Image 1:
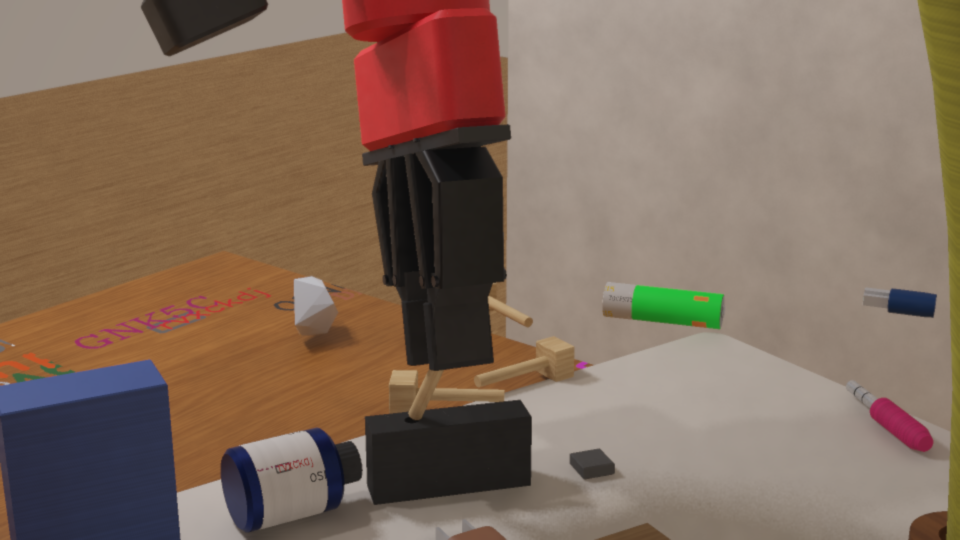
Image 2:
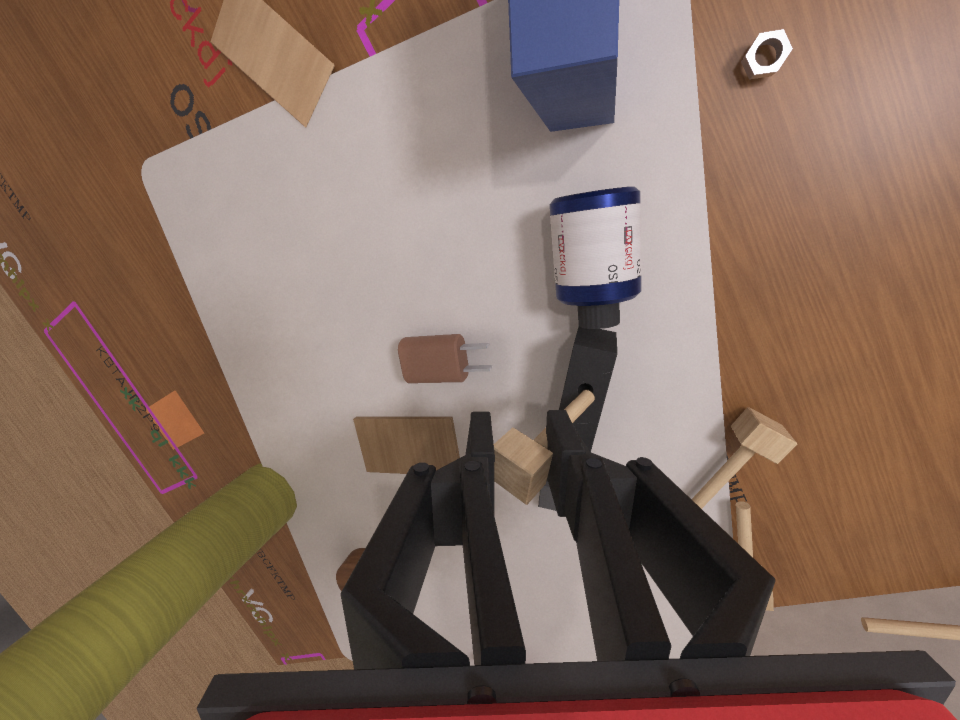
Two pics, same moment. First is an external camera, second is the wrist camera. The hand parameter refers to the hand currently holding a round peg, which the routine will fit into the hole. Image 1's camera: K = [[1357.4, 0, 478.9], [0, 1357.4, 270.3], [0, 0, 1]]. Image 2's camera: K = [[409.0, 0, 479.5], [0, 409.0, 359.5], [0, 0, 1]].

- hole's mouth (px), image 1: (411, 419)
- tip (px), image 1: (415, 414)
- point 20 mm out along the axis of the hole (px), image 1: (411, 379)
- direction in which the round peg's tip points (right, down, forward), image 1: [-0.34, 0.73, 0.59]
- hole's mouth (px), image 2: (585, 390)
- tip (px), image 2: (588, 396)
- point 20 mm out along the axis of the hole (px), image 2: (582, 409)
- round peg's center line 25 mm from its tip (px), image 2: (558, 426)
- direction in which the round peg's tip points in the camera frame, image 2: [0.65, -0.44, 0.62]
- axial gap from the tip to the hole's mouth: 2 mm
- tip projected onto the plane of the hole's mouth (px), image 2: (588, 394)
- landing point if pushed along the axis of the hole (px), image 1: (415, 417)

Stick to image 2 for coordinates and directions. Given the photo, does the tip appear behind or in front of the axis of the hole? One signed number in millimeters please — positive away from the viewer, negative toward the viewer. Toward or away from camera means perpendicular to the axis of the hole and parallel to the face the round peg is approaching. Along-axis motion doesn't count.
2

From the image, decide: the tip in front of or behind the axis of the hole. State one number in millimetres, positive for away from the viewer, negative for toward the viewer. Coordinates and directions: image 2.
2

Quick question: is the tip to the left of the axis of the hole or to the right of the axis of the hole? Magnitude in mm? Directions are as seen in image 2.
1 mm right

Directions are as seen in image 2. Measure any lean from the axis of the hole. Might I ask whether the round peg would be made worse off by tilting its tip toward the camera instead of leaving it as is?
Yes

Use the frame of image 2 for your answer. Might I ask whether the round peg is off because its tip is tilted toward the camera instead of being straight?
Yes

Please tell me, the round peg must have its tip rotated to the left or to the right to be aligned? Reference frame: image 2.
To the left.

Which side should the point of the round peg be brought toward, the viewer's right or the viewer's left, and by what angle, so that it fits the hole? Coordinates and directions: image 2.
The viewer's left, 24°

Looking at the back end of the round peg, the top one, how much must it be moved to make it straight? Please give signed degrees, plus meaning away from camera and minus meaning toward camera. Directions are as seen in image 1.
+20°

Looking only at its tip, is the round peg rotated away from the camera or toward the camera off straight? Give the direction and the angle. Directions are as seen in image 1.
Away from the camera, 20°

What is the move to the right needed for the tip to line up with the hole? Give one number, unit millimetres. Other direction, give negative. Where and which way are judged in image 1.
-2

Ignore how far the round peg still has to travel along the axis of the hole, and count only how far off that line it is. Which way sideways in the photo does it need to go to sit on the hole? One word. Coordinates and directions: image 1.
left
